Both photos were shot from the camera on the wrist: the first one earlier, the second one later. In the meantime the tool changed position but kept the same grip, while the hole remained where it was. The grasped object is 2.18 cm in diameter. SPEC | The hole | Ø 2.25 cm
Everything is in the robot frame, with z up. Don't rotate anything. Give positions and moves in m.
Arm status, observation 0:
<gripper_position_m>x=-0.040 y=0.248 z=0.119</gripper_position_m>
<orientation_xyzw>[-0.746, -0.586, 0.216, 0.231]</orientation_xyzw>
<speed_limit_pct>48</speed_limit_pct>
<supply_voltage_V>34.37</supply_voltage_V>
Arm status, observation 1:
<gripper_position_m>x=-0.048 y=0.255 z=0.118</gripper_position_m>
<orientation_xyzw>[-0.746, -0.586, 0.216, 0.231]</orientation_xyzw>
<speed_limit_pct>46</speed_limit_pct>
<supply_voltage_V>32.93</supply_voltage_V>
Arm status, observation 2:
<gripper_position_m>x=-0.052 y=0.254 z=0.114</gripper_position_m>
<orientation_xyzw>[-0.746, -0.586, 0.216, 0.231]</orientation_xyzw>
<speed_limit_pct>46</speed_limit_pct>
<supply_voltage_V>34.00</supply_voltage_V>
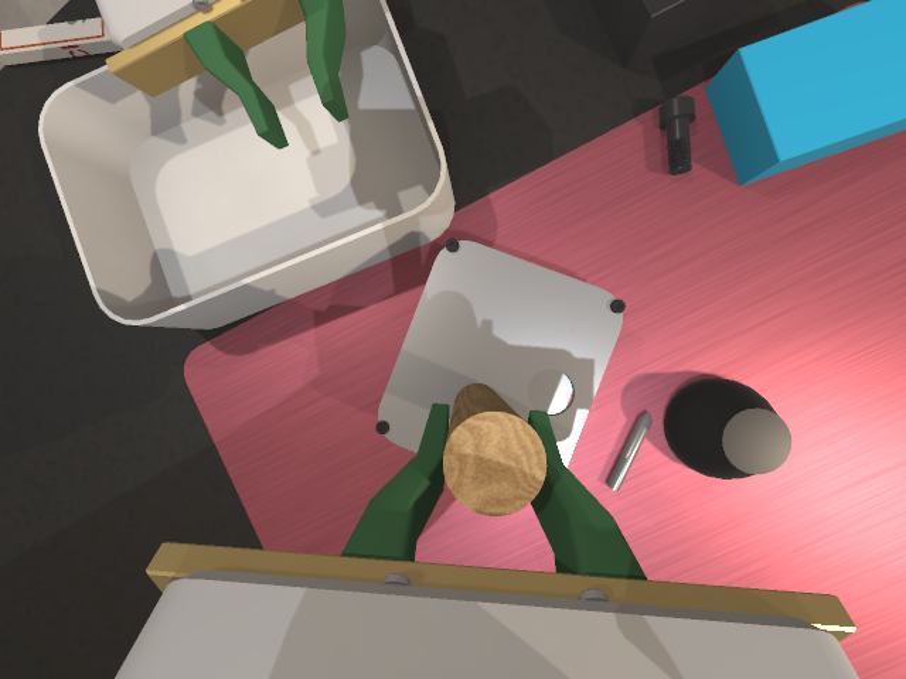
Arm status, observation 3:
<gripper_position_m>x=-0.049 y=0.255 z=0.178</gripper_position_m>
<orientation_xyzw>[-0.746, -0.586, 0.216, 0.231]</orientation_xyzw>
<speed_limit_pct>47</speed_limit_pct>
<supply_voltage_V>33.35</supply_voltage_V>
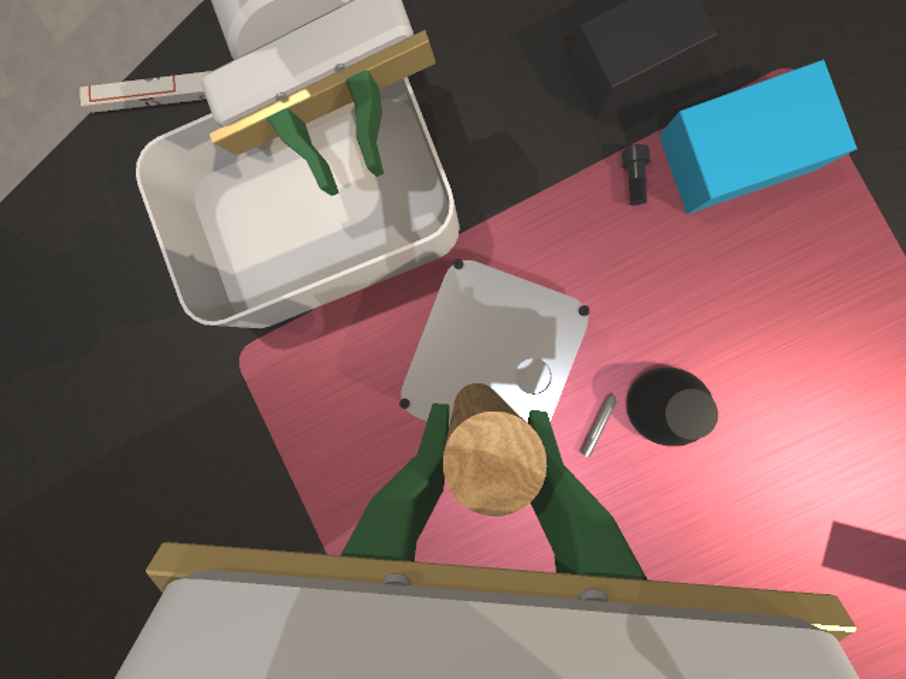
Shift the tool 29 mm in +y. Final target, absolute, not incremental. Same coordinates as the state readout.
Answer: x=-0.049 y=0.284 z=0.178
